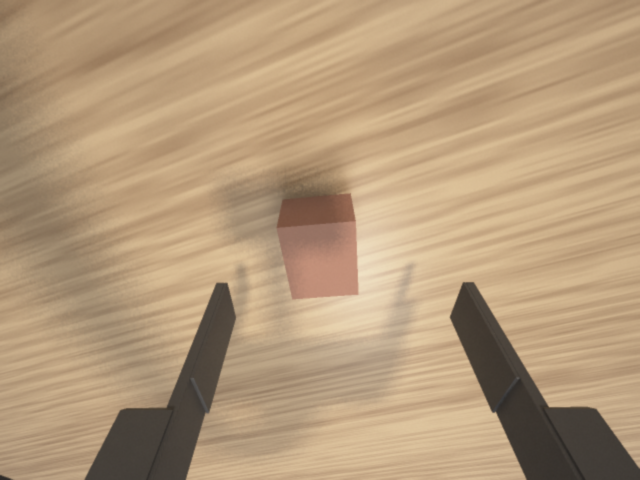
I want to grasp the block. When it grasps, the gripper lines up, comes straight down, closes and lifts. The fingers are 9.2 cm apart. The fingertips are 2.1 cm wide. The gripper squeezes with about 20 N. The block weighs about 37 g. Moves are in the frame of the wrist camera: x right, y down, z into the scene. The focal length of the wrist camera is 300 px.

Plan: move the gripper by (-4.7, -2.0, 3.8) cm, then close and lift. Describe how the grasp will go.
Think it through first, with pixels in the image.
Open fingertips: (165, 249) and (336, 248)
Their height above the table: 0.8 cm
Way in: a finger hits the block at (340, 255).
Answer: A finger hits the block on the way in.
